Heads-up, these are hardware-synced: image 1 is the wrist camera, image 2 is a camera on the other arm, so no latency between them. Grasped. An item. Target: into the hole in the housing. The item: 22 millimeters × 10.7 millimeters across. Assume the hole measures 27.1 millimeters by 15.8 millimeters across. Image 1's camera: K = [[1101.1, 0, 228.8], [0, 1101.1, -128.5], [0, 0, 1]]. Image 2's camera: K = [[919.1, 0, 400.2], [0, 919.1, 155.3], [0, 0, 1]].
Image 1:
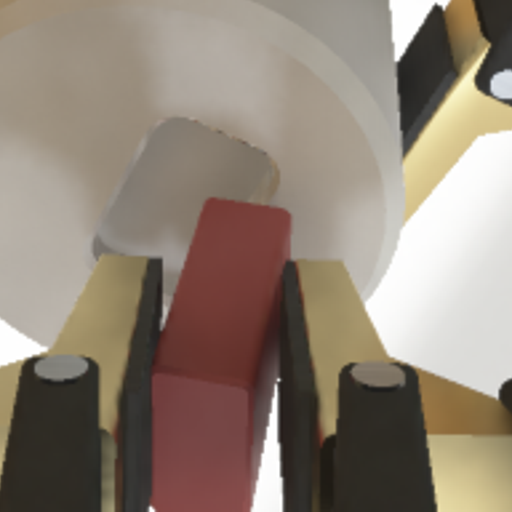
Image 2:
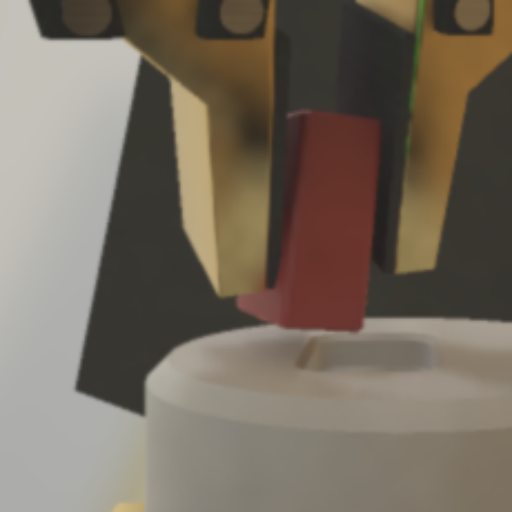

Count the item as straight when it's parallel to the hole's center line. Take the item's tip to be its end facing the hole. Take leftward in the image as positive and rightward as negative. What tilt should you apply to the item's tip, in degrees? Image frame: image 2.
-5.5°

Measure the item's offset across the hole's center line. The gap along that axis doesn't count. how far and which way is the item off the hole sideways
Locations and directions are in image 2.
9.8 mm left

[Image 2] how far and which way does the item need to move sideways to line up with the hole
9.8 mm right

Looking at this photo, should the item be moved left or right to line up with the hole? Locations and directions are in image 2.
It should be moved right.

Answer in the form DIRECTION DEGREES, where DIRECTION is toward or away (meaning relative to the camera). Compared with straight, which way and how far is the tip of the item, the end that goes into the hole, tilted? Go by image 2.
toward 2.3

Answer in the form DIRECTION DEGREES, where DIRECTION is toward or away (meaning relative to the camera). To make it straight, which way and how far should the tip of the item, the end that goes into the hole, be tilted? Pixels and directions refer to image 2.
away 2.3

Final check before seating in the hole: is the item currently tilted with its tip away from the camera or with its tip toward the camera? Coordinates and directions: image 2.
It is tilted with its tip 2.3° toward the camera.

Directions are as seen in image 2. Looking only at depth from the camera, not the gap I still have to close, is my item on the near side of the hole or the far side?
It's on the far side.

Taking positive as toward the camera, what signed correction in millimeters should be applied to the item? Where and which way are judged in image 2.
+0.8 mm
